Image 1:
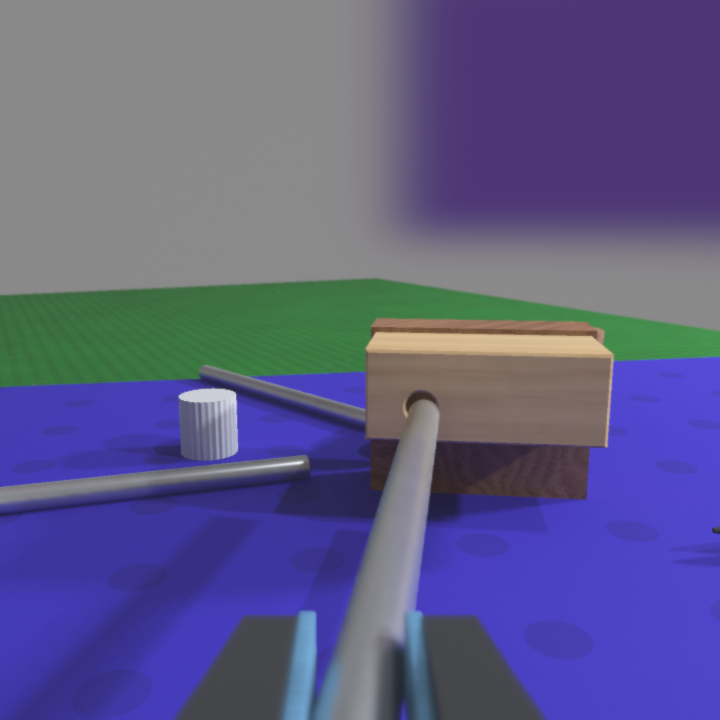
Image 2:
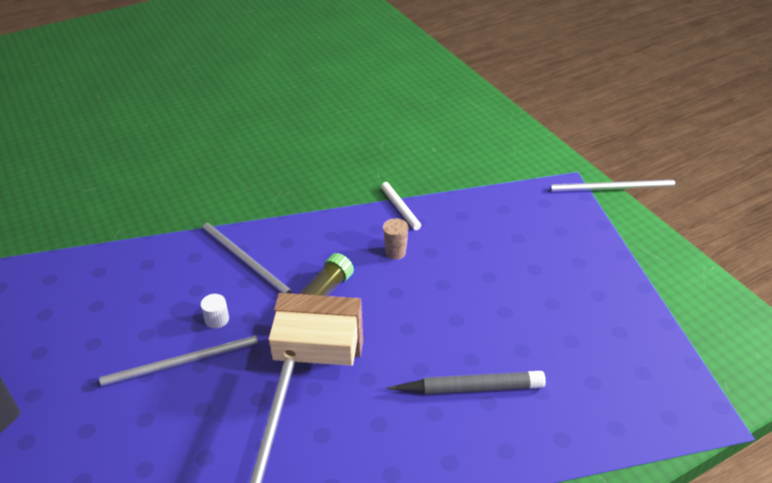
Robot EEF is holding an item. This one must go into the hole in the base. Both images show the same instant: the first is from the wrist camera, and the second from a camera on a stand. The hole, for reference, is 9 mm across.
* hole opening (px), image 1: (420,407)
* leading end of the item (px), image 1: (424,414)
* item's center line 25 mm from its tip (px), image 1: (418,437)
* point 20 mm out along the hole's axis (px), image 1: (418,427)
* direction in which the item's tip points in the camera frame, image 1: [0.14, -0.15, 0.98]
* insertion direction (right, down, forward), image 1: [0.12, -0.20, 0.97]
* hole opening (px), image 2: (289,354)
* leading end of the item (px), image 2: (289,361)
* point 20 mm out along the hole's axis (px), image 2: (285,373)
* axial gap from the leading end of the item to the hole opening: 7 mm
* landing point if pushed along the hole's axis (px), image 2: (291,354)
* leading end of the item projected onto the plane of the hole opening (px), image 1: (424,407)

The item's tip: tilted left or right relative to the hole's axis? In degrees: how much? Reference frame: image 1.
1° right

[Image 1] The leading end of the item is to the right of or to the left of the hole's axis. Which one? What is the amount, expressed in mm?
1 mm right

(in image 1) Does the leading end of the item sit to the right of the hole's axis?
yes

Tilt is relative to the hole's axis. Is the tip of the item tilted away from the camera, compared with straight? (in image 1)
Yes

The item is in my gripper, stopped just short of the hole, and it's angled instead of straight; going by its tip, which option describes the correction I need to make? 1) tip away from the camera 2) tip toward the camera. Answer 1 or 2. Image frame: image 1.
2

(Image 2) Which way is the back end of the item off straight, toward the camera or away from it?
Toward the camera, by 2°.

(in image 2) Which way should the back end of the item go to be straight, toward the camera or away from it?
Away from the camera, by 2°.

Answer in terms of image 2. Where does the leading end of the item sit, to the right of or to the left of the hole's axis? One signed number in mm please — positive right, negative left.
1
